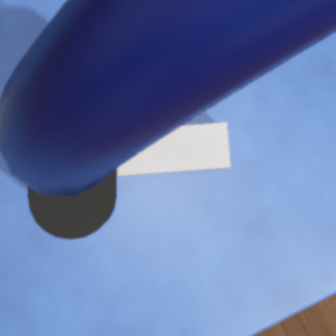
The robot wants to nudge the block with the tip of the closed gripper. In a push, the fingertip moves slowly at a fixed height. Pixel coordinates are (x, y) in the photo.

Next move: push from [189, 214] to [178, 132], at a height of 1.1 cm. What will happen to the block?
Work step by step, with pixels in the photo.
In the photo, it goes mostly up.
The center of mass is at [169, 150].
The push's line passes right of the center of mass.
Pushing up, right of the center of mass, turns it counterclockwise.
Answer: It slides, and turns counterclockwise by about 50° (seen from above).
